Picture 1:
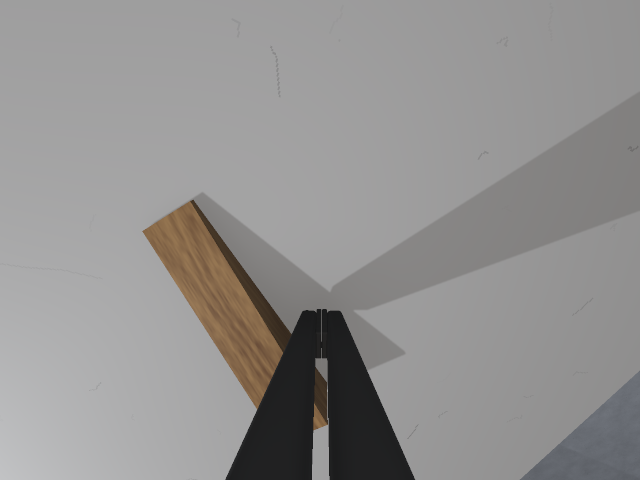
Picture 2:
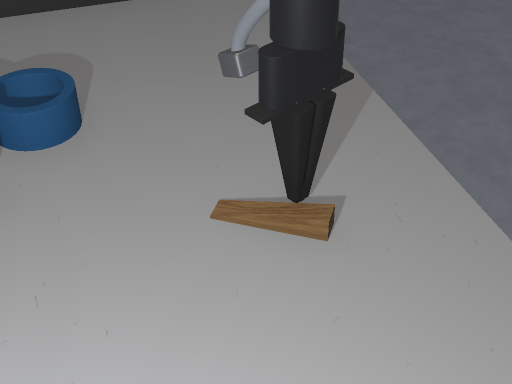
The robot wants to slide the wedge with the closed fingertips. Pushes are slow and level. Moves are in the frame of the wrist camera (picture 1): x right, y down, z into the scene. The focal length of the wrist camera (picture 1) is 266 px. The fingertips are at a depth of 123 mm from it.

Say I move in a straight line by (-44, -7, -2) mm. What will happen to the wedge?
It slides, and turns counterclockwise by about 25° (seen from above).
